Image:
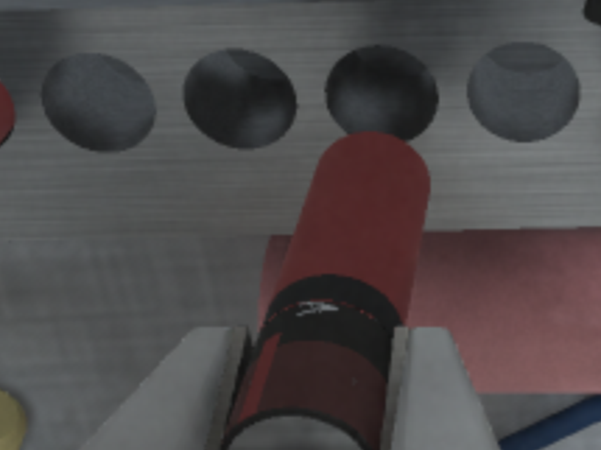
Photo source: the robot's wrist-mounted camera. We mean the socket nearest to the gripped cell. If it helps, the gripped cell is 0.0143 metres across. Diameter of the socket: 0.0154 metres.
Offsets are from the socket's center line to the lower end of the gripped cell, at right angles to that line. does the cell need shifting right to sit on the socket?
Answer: no
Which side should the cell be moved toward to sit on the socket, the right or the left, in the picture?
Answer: left
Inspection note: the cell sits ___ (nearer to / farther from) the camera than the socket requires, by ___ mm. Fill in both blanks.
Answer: Farther from, 2.1 mm
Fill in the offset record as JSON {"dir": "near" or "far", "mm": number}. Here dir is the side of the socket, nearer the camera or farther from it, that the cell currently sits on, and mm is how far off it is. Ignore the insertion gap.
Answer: {"dir": "far", "mm": 2.1}
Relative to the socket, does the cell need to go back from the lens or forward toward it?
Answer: Forward toward the lens, 2.1 mm.
